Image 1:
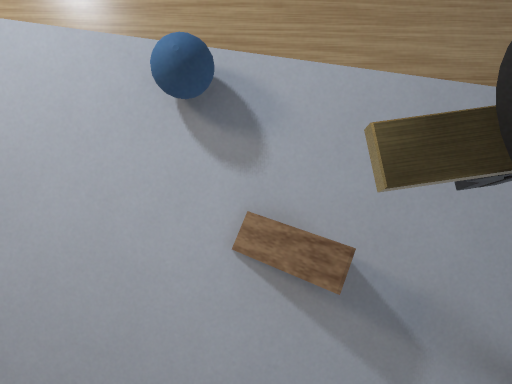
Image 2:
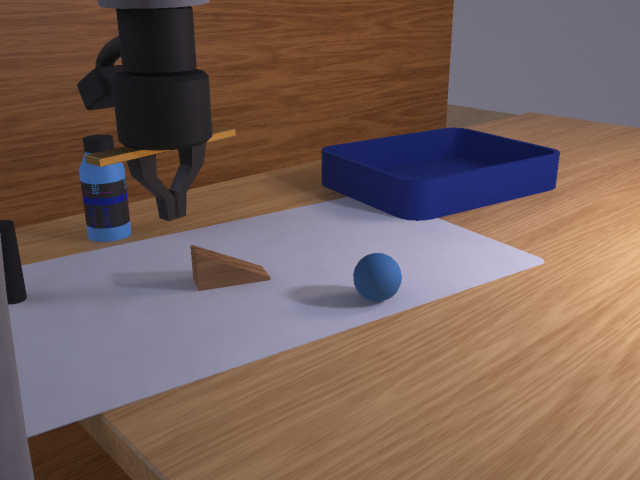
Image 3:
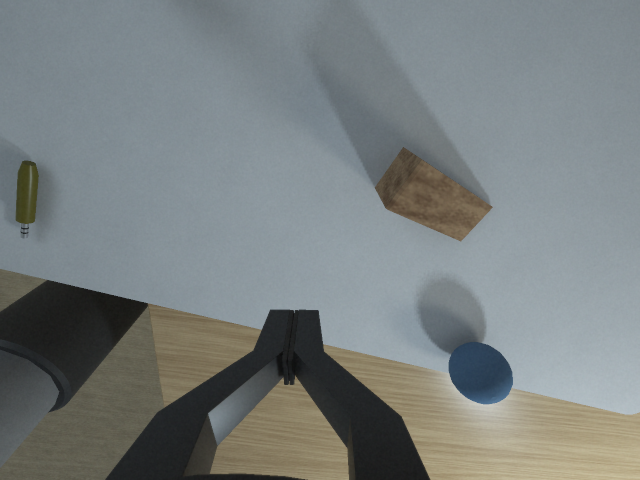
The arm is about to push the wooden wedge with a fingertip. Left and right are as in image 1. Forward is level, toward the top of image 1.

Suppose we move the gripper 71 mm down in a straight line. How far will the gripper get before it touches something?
All the way
